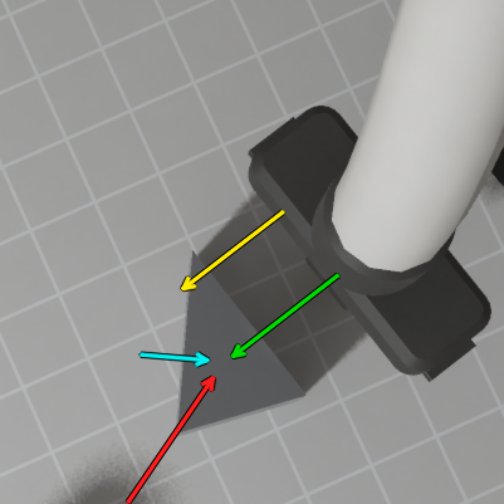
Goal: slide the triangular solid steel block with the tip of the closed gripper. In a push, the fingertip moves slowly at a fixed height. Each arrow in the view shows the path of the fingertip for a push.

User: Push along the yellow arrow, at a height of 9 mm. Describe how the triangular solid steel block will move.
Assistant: It slides, and turns counterclockwise by about 20° (seen from above).
